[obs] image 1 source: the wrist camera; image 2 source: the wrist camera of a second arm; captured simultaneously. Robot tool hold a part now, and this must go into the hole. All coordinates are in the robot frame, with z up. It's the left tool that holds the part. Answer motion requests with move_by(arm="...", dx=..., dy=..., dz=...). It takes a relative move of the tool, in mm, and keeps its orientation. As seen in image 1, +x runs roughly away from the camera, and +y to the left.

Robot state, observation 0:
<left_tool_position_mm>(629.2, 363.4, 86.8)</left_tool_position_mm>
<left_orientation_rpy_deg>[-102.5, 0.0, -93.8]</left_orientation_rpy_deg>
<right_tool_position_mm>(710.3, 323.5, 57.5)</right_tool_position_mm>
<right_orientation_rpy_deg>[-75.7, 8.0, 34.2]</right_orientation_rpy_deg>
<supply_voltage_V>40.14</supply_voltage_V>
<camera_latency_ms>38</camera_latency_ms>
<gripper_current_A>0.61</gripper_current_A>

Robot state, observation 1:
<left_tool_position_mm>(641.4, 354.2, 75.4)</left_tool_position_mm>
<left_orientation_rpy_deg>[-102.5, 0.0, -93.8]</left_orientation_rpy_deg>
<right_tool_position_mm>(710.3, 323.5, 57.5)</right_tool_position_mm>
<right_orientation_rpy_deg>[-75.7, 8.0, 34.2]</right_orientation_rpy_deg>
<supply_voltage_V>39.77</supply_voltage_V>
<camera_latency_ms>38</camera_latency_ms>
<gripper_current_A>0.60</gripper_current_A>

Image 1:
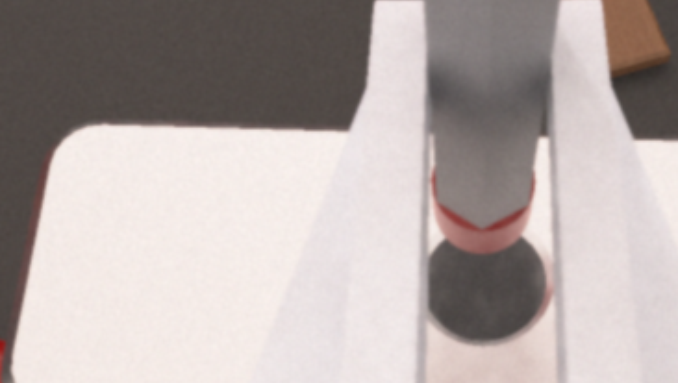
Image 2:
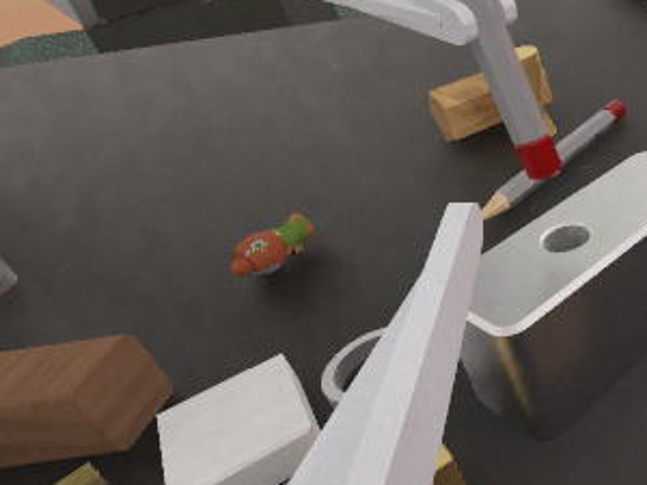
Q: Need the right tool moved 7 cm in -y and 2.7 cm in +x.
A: move_by(arm="right", dx=27.0, dy=-70.0, dz=0.0)

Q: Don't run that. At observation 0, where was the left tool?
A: (629.2, 363.4, 86.8)

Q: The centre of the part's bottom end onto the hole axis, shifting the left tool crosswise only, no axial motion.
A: move_by(arm="left", dx=0.5, dy=-0.1, dz=0.0)
